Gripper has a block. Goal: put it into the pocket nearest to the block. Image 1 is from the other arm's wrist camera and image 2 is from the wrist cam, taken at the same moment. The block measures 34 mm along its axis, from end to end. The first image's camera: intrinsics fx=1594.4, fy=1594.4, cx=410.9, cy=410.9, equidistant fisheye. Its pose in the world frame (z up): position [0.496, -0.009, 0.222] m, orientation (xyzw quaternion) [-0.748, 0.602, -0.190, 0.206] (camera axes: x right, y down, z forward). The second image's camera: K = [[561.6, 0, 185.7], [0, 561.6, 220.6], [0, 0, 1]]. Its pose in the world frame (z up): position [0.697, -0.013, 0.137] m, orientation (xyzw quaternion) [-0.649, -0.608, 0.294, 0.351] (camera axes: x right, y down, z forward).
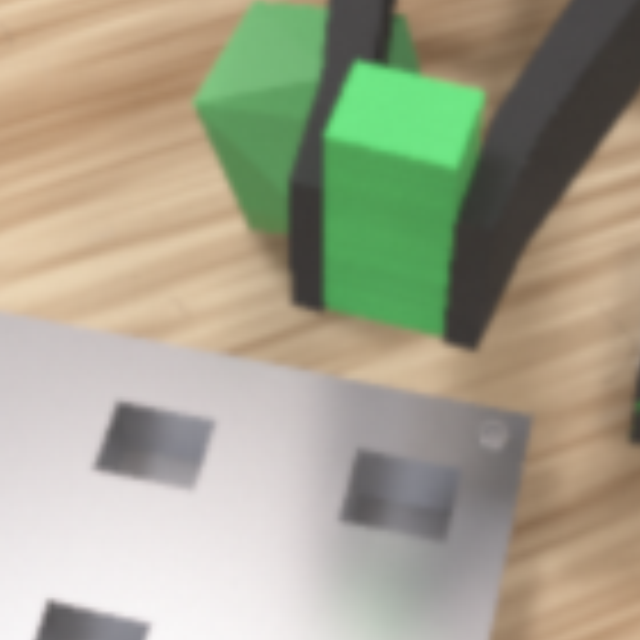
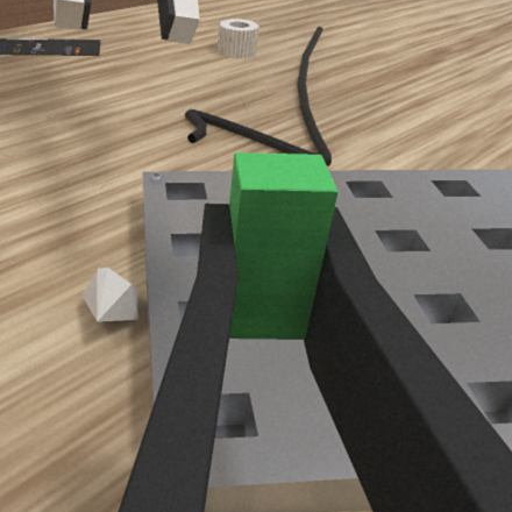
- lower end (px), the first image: (396, 287)
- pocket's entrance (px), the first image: (400, 494)
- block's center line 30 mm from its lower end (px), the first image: (404, 133)
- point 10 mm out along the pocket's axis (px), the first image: (403, 460)
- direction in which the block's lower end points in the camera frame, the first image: [-0.04, 0.52, 0.85]
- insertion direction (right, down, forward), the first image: [-0.04, 0.54, 0.84]
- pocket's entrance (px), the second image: (222, 415)
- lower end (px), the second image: (260, 317)
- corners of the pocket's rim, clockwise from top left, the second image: (188, 395), (249, 392), (258, 436), (193, 440)
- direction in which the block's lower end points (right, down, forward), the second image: [-0.04, 0.82, 0.57]
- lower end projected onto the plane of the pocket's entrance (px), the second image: (239, 439)
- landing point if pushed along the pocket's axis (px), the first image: (388, 452)

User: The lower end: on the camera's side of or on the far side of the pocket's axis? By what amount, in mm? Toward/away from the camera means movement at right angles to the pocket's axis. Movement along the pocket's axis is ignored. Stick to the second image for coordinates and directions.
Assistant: camera's side, 5.7 mm

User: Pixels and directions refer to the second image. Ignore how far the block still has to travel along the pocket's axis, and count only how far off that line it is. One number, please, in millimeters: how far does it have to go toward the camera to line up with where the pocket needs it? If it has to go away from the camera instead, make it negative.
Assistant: -5.7 mm

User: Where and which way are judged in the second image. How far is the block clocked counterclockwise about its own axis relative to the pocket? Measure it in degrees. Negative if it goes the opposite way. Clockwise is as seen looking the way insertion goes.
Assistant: -4.1

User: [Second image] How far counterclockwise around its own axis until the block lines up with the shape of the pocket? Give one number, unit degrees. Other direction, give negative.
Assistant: +4.1

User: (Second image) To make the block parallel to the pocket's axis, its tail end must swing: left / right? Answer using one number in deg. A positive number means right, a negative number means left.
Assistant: +0.5
